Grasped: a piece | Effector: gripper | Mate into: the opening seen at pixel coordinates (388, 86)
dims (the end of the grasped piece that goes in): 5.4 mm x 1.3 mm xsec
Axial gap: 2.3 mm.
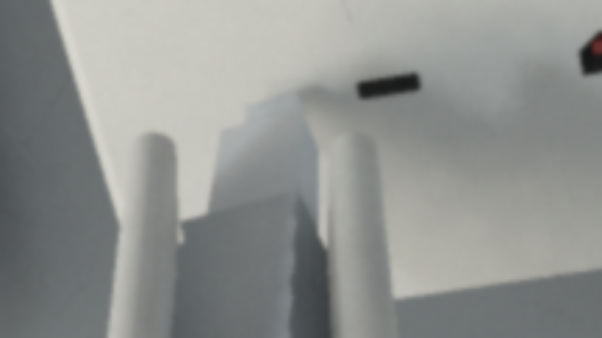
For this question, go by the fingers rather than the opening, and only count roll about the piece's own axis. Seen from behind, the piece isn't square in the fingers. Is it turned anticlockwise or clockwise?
anticlockwise
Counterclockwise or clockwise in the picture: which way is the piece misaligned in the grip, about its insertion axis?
counterclockwise
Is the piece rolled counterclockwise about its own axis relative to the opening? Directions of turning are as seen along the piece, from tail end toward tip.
Yes
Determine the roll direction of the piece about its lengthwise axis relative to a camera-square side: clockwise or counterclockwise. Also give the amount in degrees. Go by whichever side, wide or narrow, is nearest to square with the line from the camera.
Counterclockwise, 25 degrees
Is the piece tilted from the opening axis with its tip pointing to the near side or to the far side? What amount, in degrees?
Near side, 1 degree
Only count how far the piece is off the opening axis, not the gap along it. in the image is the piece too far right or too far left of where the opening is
too far left
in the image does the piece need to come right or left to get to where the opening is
right
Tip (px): (273, 102)
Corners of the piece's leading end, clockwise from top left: (245, 104), (296, 90), (301, 101), (250, 115)
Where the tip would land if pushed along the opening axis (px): (273, 88)
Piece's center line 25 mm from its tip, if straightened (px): (270, 297)
